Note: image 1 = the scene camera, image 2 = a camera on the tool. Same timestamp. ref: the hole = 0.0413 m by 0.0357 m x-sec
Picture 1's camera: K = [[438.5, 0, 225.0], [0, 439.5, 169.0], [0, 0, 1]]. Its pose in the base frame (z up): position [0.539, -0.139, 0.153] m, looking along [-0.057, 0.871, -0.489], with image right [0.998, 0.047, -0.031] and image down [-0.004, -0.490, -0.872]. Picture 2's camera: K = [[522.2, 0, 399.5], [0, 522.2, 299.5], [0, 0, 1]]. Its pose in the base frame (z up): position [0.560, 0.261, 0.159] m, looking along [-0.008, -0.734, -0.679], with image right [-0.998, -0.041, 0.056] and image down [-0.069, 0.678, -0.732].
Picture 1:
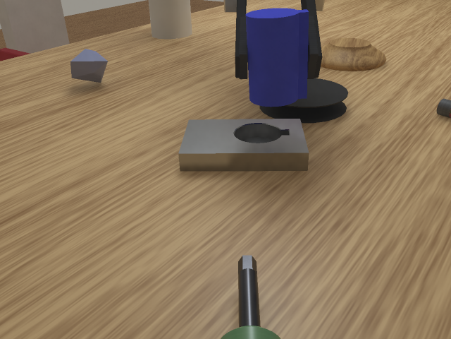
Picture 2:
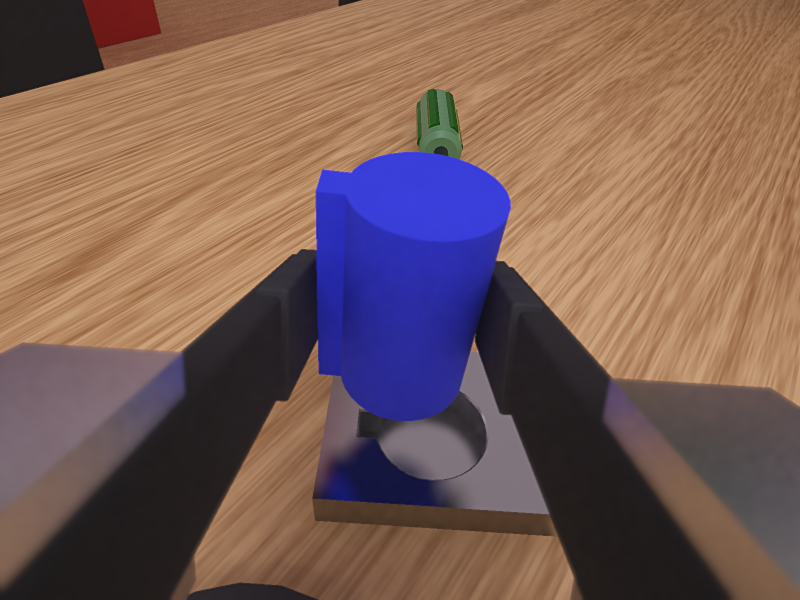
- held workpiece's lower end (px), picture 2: [401, 369]

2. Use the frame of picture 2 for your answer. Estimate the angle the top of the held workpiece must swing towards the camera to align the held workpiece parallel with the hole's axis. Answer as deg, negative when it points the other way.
0

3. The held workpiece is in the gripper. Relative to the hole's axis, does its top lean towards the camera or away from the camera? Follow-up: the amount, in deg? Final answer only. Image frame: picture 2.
0 degrees
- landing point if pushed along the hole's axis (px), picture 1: [273, 132]
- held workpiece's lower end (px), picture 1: [273, 97]
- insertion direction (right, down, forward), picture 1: [0.03, 0.87, 0.49]
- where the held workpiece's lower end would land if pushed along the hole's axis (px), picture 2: [396, 424]

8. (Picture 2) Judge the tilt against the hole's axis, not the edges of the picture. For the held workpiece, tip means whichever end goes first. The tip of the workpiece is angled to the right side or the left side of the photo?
It is angled to the left side.

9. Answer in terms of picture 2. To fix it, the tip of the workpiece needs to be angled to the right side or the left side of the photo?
It needs to be angled to the right side.
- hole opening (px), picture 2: [431, 427]
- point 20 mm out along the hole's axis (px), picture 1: [258, 107]
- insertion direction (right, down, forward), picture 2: [-0.06, 0.73, 0.68]
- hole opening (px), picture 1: [257, 132]
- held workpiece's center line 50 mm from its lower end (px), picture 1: [272, 26]
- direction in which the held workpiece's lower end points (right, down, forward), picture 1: [0.07, 0.87, 0.49]
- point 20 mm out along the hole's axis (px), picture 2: [438, 389]
